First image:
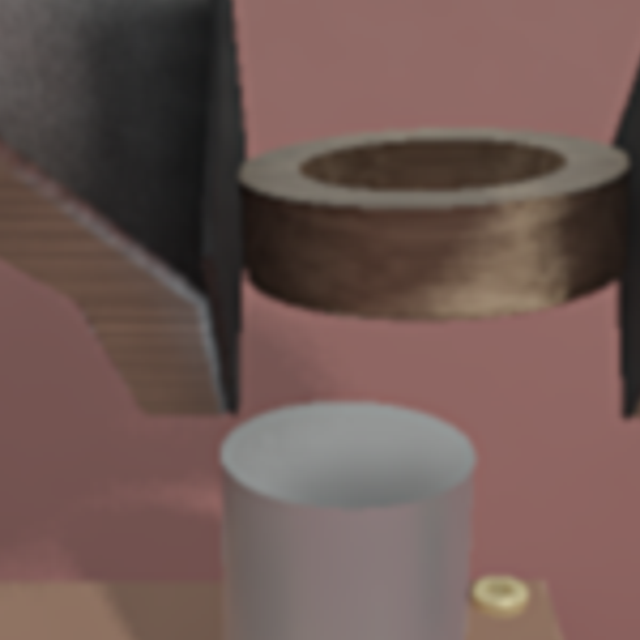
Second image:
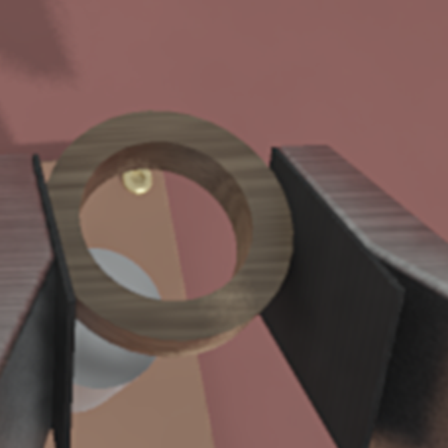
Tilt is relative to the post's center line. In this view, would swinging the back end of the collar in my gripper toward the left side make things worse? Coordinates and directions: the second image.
Yes
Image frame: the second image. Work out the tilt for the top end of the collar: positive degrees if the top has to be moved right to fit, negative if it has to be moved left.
+3°
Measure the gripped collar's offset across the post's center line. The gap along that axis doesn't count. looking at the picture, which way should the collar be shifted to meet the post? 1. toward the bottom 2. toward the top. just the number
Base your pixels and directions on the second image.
1
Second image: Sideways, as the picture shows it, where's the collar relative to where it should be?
Too far right
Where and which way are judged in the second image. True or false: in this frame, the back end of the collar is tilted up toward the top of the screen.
True
